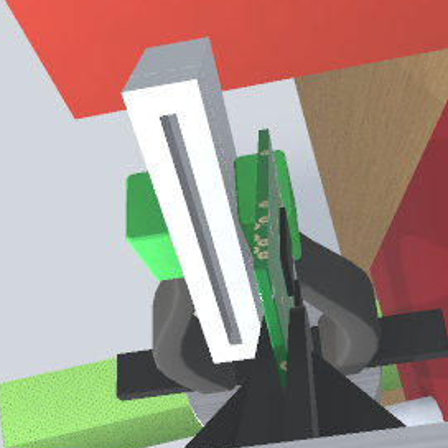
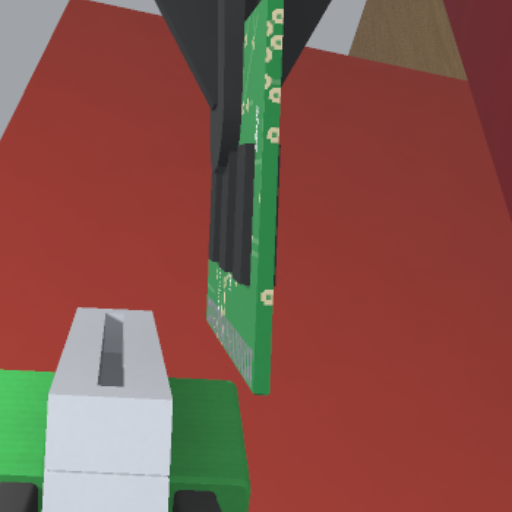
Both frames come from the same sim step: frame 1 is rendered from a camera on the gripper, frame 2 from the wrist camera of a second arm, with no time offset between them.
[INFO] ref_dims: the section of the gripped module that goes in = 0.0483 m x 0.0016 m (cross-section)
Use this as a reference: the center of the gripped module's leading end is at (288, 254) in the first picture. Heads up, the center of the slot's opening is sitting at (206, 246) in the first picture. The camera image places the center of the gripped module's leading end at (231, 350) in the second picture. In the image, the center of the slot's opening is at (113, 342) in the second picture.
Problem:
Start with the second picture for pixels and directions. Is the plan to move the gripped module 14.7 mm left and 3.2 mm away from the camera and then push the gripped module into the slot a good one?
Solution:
Yes. It's already straight, so go ahead.
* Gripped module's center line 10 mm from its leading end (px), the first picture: (289, 285)
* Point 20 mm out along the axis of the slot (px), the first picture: (196, 315)
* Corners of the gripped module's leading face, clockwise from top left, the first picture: (259, 132), (269, 130), (310, 346), (302, 347)
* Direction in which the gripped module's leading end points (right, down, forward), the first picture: [-0.03, -0.63, 0.77]
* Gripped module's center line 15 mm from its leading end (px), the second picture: (235, 227)
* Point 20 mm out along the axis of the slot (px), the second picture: (121, 184)
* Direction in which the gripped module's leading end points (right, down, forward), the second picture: [-0.05, 1.00, -0.08]
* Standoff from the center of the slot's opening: 0.4 mm
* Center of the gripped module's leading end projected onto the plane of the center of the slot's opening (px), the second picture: (230, 353)
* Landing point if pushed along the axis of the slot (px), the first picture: (288, 253)
